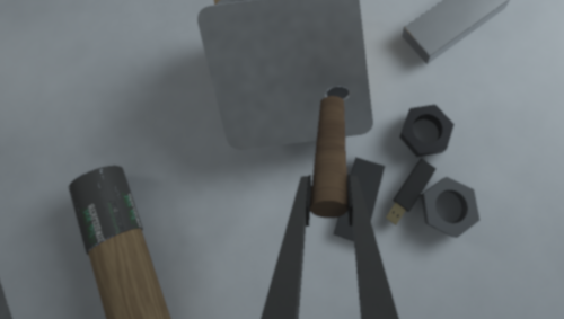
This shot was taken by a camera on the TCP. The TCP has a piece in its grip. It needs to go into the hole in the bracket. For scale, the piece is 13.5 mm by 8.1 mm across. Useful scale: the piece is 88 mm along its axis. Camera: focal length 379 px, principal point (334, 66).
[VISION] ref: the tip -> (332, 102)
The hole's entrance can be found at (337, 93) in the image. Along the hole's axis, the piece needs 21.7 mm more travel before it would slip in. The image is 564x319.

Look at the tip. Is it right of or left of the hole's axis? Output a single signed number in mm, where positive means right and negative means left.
-3
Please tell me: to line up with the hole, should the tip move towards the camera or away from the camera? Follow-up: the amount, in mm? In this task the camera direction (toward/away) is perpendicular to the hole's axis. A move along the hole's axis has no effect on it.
4 mm away
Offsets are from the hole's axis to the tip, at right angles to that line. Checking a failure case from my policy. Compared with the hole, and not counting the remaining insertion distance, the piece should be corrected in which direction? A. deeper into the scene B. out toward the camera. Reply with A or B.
A
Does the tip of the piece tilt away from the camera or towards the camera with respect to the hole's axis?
Towards
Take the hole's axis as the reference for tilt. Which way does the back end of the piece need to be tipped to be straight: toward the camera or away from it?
The back end needs to be tipped toward the camera.
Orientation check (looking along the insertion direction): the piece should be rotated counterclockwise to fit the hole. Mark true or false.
True
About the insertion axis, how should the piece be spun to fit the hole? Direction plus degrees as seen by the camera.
CCW 8°
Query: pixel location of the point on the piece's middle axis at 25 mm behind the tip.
(331, 123)
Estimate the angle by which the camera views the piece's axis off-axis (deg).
25
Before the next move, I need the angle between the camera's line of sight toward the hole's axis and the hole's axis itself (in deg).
22
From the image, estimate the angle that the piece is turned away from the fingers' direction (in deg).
3
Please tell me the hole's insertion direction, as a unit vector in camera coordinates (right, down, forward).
[-0.01, -0.30, 0.95]
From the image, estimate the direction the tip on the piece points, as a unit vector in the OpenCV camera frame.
[0.01, -0.33, 0.94]
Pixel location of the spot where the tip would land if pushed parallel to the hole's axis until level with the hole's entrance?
(332, 88)
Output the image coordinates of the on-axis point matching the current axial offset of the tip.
(338, 108)
